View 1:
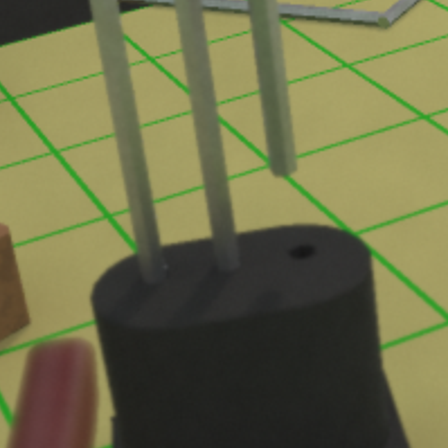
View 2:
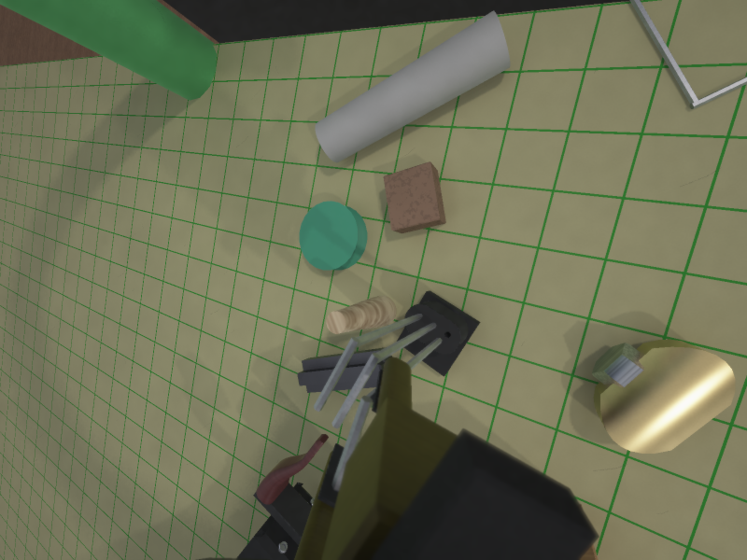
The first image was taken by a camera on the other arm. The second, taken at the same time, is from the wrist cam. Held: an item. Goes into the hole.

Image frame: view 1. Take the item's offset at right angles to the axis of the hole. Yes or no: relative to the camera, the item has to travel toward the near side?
No

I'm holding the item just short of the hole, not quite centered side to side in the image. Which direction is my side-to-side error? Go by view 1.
Leftward.
